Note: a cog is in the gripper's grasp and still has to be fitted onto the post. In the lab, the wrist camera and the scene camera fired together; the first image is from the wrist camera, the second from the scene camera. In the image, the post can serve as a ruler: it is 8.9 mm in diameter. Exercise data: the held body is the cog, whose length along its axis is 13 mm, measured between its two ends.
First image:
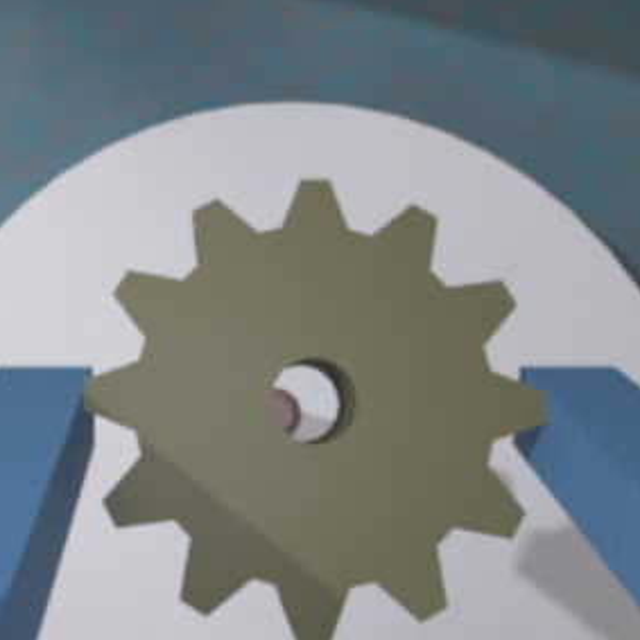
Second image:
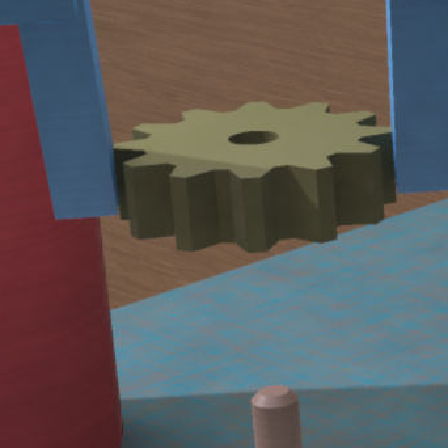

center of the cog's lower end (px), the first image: (300, 403)
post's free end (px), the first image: (275, 413)
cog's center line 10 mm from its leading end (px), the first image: (310, 401)
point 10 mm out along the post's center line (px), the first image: (280, 412)
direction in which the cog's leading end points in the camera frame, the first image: [0.00, 0.19, 0.98]
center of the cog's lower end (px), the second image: (259, 208)
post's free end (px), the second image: (274, 390)
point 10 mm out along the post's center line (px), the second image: (269, 341)
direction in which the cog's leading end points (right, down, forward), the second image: [0.03, 0.93, 0.35]
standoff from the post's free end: 36.0 mm
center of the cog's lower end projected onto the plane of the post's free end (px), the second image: (275, 389)
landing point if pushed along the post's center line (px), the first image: (277, 410)
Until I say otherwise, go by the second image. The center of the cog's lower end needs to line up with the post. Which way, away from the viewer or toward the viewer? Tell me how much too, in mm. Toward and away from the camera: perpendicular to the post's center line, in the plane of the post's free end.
toward, 0.6 mm
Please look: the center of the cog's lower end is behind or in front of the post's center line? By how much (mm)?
behind, 0.6 mm
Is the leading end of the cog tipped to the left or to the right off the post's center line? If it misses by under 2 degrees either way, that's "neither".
neither
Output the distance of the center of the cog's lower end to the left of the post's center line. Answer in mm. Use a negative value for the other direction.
-0.4
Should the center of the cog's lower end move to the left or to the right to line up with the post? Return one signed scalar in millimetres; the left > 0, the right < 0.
0.4
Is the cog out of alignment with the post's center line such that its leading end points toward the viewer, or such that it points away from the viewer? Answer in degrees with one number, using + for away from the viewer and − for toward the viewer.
0
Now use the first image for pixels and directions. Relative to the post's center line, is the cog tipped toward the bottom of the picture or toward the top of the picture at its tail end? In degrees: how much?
0 degrees
